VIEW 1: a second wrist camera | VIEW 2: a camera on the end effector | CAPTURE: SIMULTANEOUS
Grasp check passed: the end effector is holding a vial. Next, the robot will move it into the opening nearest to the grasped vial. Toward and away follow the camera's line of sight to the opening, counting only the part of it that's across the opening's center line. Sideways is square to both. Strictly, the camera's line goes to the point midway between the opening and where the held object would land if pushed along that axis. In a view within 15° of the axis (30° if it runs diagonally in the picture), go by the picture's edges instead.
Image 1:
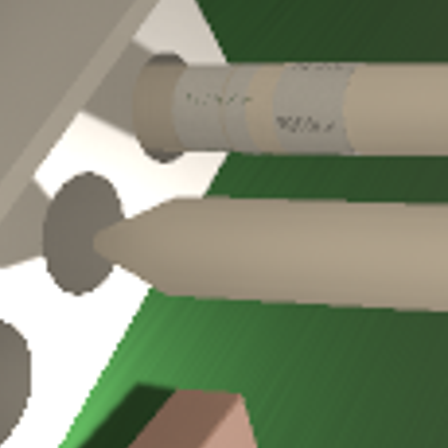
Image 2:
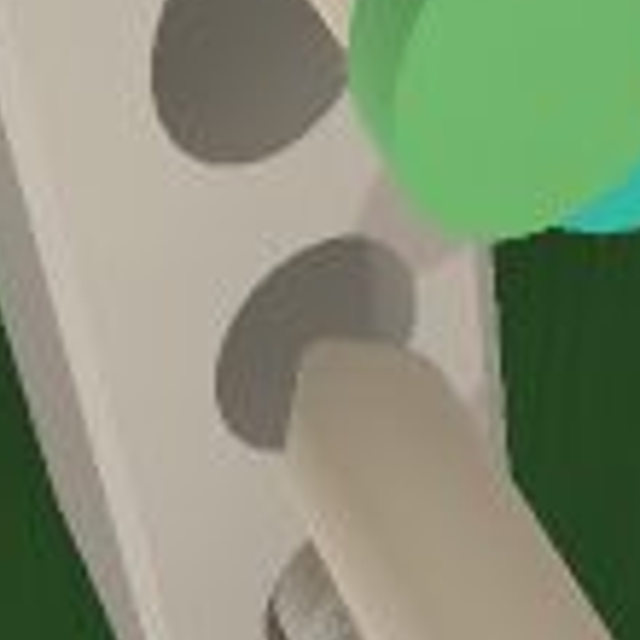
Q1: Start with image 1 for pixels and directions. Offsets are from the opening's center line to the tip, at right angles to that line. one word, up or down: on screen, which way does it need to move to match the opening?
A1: up
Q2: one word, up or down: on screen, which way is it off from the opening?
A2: down
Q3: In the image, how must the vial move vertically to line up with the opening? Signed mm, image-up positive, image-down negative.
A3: +1.1 mm
